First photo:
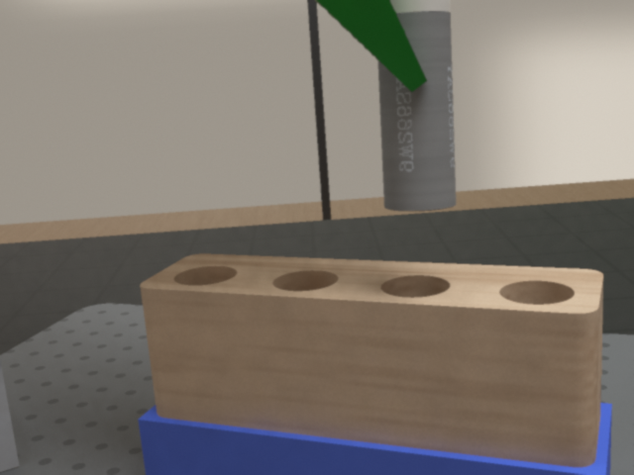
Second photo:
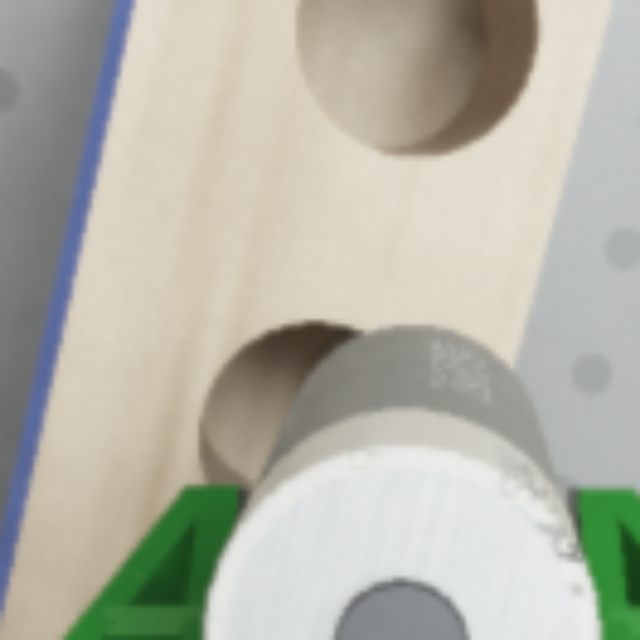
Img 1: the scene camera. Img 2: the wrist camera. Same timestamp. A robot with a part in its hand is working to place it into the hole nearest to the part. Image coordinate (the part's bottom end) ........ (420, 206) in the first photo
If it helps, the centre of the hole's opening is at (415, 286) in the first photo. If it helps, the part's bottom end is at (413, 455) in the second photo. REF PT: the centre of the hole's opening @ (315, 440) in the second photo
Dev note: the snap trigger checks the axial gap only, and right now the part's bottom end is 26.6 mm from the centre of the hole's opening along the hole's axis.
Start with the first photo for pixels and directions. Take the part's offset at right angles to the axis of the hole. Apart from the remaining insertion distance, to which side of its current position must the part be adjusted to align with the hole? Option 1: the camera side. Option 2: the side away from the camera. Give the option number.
2
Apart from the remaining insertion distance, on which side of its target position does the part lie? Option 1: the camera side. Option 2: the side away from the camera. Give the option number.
1
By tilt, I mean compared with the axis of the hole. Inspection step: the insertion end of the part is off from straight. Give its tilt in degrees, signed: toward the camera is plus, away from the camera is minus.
6°
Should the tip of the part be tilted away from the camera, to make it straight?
Yes
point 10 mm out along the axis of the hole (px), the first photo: (414, 255)
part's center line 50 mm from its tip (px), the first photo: (413, 32)
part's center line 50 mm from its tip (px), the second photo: (405, 573)
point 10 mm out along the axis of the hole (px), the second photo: (322, 456)
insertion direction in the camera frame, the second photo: [-0.08, -0.30, 0.95]
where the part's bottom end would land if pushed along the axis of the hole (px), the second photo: (385, 413)
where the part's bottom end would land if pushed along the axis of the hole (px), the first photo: (423, 292)
